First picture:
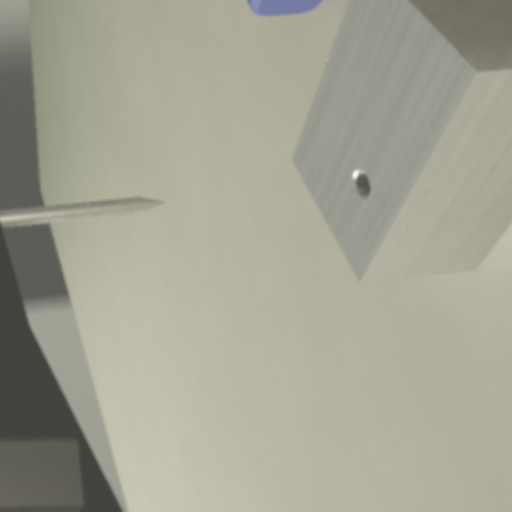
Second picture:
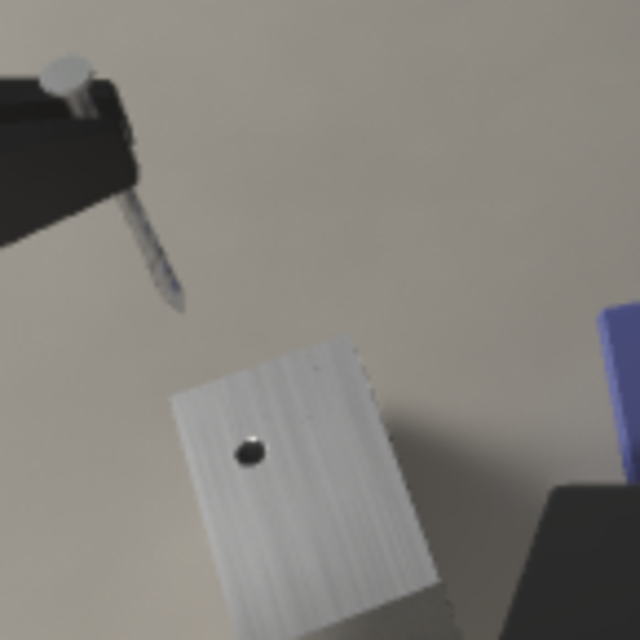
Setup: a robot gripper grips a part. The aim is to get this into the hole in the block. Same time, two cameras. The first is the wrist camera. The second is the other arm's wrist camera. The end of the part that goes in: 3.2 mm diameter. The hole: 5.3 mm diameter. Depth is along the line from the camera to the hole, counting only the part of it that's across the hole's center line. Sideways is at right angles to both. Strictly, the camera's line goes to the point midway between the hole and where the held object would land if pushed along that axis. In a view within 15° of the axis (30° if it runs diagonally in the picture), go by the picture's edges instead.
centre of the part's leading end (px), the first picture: [163, 202]
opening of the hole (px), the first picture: [361, 184]
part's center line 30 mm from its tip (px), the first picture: [13, 217]
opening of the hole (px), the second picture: [250, 452]
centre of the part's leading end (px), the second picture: [182, 313]
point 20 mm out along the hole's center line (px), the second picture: [218, 385]
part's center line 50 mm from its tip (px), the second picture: [73, 89]
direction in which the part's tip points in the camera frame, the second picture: [0.07, 0.63, 0.78]
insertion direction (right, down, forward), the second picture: [0.07, 0.62, 0.78]
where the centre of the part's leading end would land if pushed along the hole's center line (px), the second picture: [251, 456]
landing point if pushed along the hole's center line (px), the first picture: [363, 182]
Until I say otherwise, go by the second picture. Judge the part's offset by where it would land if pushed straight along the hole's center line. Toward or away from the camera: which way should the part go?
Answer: Away from the camera
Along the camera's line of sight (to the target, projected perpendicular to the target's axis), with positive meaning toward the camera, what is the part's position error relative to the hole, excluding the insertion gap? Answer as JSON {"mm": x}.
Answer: {"mm": 0.7}
